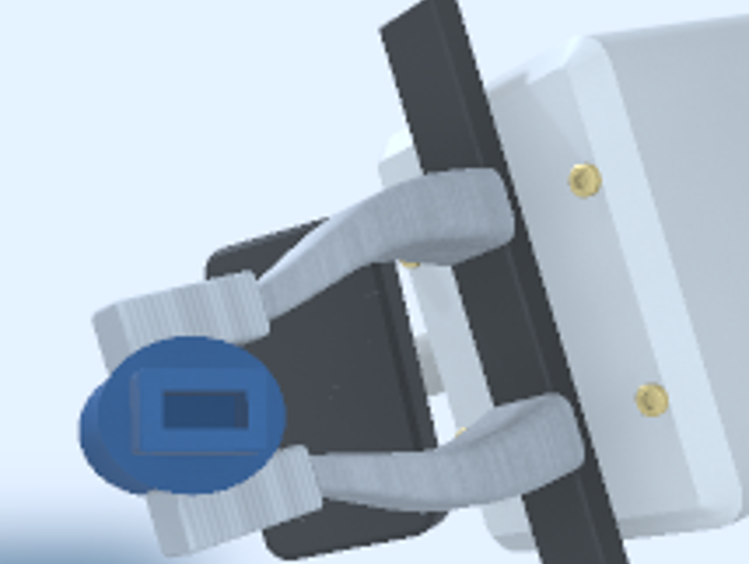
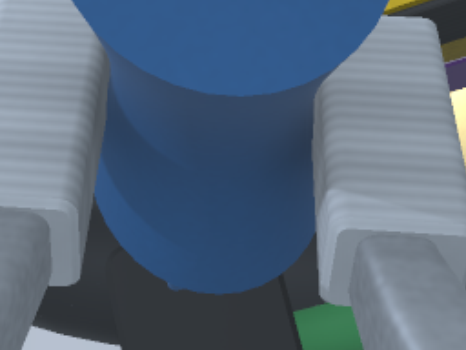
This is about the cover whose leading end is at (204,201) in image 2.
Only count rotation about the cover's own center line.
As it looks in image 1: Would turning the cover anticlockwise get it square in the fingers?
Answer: yes
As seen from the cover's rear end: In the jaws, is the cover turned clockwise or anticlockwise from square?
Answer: anticlockwise
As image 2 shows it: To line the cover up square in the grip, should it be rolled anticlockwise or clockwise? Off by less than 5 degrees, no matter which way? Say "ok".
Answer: clockwise
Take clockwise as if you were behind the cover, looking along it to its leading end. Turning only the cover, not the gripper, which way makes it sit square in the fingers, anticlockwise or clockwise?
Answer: clockwise
